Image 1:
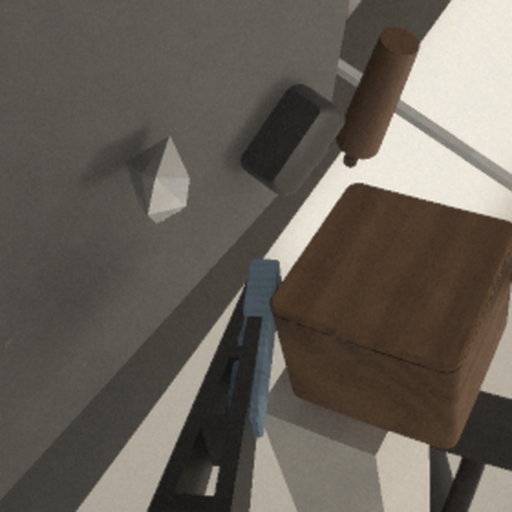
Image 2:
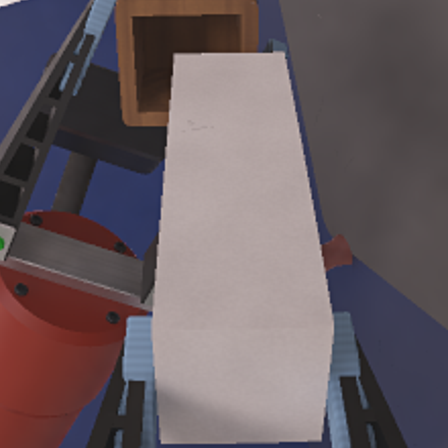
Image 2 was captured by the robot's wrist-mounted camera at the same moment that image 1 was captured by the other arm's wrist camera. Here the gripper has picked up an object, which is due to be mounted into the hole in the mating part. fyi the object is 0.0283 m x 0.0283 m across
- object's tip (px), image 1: (343, 382)
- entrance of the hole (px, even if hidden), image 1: (403, 355)
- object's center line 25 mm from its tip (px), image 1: (353, 434)
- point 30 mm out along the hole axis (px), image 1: (406, 420)
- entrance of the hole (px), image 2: (188, 64)
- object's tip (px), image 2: (229, 101)
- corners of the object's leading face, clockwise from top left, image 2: (174, 53), (284, 52), (281, 146), (178, 148)
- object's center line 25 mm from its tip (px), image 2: (232, 150)
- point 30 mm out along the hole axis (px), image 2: (186, 119)
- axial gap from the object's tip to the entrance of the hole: 5.7 mm
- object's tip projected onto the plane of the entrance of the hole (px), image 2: (229, 91)
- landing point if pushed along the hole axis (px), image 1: (341, 369)
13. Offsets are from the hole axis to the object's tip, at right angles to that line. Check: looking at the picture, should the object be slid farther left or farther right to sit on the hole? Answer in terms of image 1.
Farther right
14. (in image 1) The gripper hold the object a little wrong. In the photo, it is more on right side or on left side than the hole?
Left side
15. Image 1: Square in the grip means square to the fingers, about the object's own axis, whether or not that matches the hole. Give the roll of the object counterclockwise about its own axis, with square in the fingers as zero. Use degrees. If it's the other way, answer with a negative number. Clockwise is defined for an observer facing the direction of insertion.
0
